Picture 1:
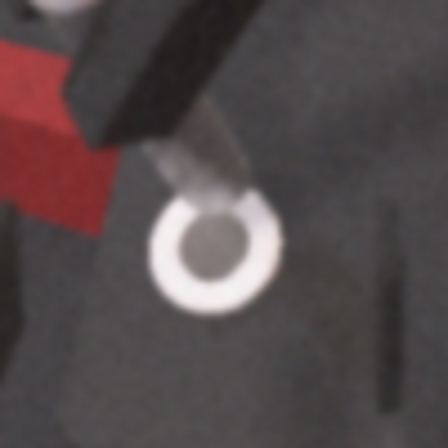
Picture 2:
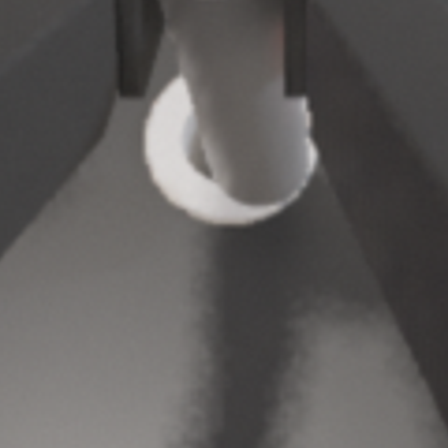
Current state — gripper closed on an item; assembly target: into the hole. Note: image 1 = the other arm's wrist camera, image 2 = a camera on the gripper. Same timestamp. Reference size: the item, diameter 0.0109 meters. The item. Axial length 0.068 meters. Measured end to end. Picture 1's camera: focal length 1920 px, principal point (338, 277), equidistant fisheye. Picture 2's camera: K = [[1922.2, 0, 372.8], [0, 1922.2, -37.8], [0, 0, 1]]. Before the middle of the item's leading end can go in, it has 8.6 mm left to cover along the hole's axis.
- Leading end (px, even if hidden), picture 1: (217, 183)
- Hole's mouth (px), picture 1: (213, 246)
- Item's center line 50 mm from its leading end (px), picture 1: (113, 31)
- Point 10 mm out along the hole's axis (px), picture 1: (191, 225)
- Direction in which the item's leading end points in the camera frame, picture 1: [0.19, 0.32, 0.93]
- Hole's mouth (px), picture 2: (231, 137)
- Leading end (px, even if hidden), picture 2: (260, 162)
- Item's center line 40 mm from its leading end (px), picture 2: (236, 42)
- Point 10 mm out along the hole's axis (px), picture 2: (224, 105)
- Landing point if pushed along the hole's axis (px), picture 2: (264, 187)
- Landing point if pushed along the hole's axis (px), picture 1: (235, 201)
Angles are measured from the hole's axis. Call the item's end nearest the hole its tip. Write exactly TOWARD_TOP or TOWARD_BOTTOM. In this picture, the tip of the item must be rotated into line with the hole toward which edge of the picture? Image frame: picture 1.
TOWARD_TOP
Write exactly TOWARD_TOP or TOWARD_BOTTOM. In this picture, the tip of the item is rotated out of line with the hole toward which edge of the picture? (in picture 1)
TOWARD_BOTTOM
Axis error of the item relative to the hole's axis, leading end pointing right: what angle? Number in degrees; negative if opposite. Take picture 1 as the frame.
-4
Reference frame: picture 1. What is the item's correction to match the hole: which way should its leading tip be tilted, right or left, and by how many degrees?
Right, 4 degrees
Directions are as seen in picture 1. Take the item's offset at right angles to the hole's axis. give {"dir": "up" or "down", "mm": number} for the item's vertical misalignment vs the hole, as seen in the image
{"dir": "up", "mm": 6.5}
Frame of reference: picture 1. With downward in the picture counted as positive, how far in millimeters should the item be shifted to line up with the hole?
+6.5 mm
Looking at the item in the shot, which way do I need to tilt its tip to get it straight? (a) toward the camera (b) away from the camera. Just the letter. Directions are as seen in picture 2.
a
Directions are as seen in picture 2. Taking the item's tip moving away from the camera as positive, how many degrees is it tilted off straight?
4°
